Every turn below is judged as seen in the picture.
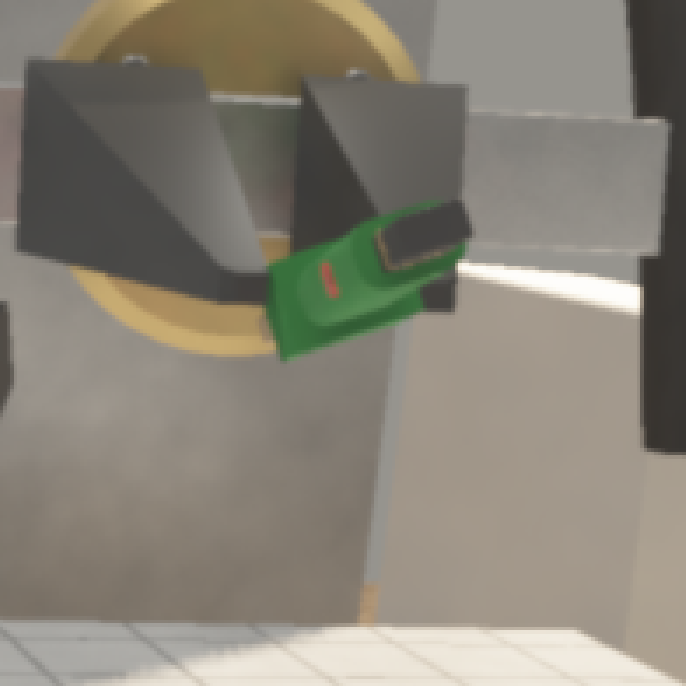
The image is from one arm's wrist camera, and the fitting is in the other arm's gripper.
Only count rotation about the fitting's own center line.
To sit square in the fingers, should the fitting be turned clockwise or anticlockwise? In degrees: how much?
clockwise, 21°
